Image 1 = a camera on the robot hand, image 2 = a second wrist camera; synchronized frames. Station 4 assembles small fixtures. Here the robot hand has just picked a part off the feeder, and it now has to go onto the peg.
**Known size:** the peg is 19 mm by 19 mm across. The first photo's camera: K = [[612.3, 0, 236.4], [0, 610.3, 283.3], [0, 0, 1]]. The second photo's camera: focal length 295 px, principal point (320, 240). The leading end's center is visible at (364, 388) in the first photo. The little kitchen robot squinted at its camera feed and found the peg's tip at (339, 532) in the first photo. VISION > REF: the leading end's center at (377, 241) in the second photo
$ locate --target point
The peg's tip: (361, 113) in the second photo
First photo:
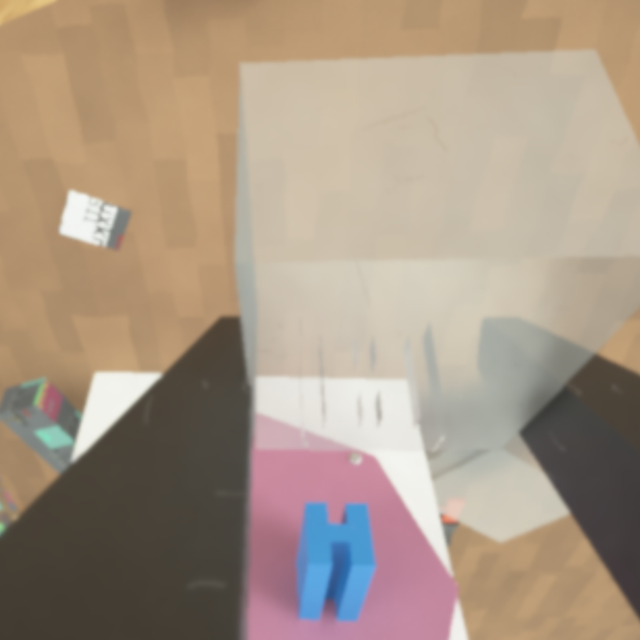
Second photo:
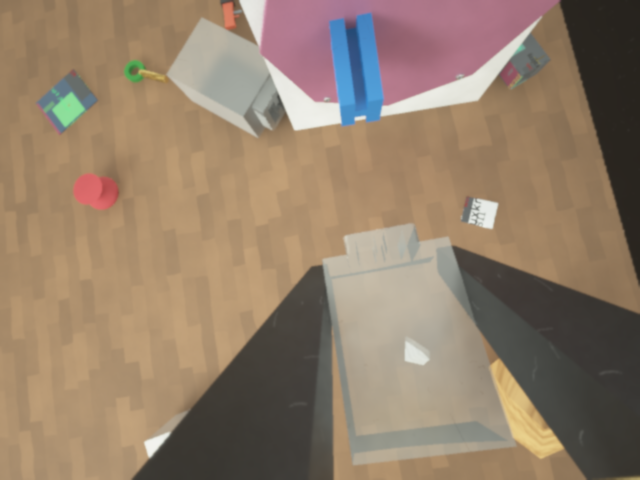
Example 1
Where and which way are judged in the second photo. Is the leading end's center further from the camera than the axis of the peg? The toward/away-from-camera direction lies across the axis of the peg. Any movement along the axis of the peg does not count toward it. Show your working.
The second photo: leading end at (377, 241), peg at (361, 113)
The first photo: leading end at (364, 388), peg at (339, 532)
Let g be the gap along the axis, d the offset away from the second photo's camera, and s the offset to the right in the second photo
s ≈ -0.4 mm
In the second photo it looks 55.9 mm out along the axis: 0.89 g + 0.46 d = 55.9
In the first photo it looks 32.8 mm out along the axis: 0.47 g + 0.81 d - 0.34 s = 32.8
Solving: g = 59.9 mm, d = 5.5 mm
Answer: Yes

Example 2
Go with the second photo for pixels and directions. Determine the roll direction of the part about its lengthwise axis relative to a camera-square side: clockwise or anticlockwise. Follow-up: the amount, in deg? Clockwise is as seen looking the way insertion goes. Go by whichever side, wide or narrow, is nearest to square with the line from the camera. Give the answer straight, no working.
Clockwise, 6°

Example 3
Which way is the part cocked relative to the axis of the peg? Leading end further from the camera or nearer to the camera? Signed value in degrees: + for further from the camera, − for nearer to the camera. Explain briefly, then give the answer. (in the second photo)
If it were straight, the part would be seen about 86° from end-on
It's seen about 71° from end-on
Its tail end leans 86 - 71 = 15° nearer to the camera, so its leading end points further from the camera
Answer: 15

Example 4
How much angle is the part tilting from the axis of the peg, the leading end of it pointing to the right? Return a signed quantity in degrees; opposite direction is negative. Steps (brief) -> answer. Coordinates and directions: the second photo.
Leading end at (377, 241)
50 mm back along its center line: (403, 355)
If it were straight, that would be at (392, 351)
The difference has a component of 9.9 px to the right
At about 2.4 px/mm, that's 9.9 / 2.4 = 4.1 mm
Its tail end leans asin(4.1 / 50) = 5° that way, so its leading end points to the left
Answer: -5

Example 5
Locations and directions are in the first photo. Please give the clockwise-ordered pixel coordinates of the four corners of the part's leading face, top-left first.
(298, 332), (420, 330), (439, 451), (302, 451)

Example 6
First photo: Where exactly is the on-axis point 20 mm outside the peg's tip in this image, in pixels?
(347, 497)

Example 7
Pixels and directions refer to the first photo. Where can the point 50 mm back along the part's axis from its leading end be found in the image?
(397, 271)

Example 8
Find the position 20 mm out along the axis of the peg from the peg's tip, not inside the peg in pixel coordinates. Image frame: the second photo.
(366, 154)

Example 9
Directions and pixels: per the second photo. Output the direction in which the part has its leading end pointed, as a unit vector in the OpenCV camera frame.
[-0.14, -0.92, 0.37]

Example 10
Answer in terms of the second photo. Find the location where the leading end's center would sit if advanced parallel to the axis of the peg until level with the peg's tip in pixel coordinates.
(361, 119)

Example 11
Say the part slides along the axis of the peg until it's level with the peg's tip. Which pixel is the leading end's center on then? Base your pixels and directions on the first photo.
(336, 514)
